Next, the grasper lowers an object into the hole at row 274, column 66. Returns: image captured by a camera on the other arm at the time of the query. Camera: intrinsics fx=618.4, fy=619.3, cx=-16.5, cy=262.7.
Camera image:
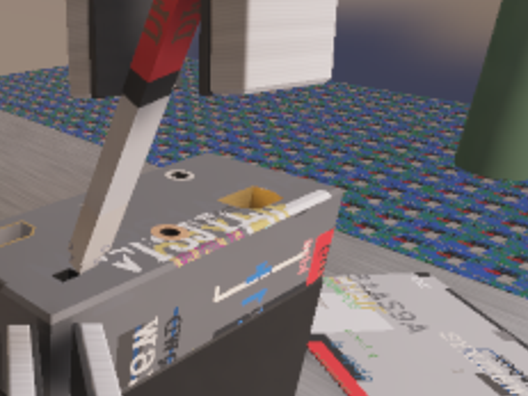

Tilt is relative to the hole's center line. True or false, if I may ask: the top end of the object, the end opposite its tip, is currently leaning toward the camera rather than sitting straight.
True
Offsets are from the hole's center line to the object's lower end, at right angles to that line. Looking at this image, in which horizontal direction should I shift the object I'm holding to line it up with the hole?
To the left.
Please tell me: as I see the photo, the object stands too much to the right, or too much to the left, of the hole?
Too much to the right
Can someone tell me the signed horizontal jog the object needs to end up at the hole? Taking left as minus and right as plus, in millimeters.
-4 mm
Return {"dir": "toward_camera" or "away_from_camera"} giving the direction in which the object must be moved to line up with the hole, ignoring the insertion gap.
{"dir": "away_from_camera"}
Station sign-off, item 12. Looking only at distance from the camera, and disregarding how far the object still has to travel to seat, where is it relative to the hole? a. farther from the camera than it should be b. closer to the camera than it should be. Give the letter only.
b
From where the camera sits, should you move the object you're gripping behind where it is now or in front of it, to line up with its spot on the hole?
Behind
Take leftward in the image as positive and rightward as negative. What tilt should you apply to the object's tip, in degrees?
-10°
